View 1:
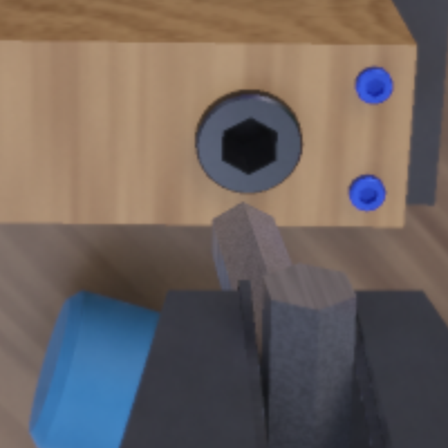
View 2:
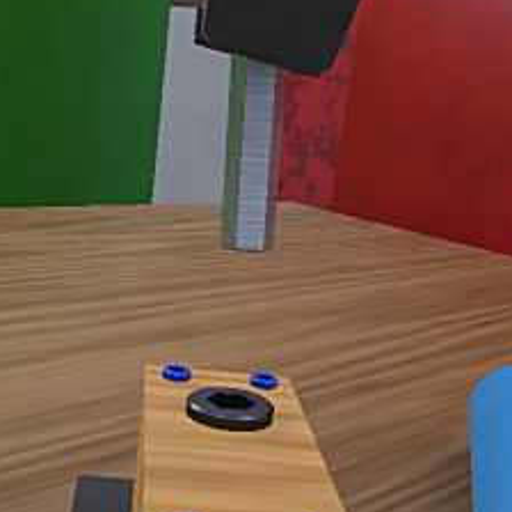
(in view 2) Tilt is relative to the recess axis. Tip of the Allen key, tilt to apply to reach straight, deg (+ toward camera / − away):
-4°
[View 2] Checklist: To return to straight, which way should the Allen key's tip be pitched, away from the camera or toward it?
The tip should be pitched 4° away from the camera.
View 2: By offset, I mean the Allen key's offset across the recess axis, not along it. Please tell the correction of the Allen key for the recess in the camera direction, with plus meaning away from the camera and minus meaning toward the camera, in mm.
+2.8 mm
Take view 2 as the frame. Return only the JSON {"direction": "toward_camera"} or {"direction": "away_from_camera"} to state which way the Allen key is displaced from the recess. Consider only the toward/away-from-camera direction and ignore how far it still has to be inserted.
{"direction": "toward_camera"}
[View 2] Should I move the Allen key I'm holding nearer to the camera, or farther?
I should move it farther.
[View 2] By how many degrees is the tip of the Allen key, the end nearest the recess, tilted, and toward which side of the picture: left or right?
3° to the right
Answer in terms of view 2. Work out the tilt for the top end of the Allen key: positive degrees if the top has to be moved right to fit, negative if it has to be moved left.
+3°
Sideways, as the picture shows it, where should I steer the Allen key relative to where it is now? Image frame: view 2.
Further right
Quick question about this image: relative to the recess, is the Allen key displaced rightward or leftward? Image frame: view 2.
It's displaced leftward.
